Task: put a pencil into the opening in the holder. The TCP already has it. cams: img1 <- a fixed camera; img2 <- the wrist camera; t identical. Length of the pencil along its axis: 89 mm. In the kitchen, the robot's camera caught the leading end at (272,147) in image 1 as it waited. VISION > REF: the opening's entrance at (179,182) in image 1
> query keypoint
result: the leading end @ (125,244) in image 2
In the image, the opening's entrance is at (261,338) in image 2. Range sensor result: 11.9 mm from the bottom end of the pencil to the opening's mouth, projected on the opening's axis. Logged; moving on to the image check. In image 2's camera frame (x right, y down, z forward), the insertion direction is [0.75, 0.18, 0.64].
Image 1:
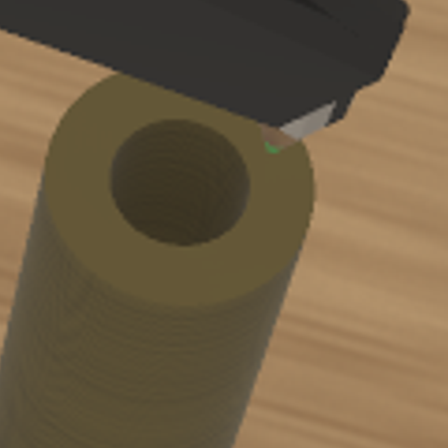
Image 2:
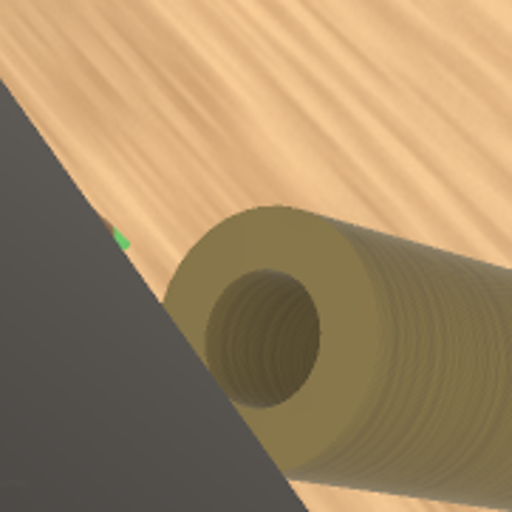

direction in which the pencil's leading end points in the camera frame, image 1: [-0.06, 0.38, 0.92]
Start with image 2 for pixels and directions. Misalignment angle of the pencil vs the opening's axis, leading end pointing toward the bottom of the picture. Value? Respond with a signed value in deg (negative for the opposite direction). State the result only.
4
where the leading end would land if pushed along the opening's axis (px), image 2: (233,271)
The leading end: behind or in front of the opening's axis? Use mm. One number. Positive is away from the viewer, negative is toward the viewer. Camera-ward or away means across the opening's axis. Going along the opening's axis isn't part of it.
3.7
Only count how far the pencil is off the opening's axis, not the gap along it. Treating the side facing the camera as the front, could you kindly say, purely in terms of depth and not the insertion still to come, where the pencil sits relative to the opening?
Behind it
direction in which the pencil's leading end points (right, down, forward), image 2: [0.73, 0.25, 0.63]
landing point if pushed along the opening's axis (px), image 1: (247,224)
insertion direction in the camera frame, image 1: [-0.04, 0.45, 0.89]
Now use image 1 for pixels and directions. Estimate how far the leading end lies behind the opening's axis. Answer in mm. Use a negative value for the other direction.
-1.6
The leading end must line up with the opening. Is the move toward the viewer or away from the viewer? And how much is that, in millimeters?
away, 1.6 mm
